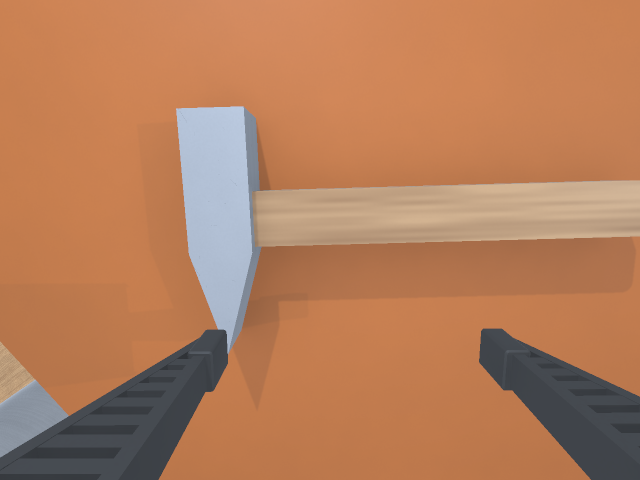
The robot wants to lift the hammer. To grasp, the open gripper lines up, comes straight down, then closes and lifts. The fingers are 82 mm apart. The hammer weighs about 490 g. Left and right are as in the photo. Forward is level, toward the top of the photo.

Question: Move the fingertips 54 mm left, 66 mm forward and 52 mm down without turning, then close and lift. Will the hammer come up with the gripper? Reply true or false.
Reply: true
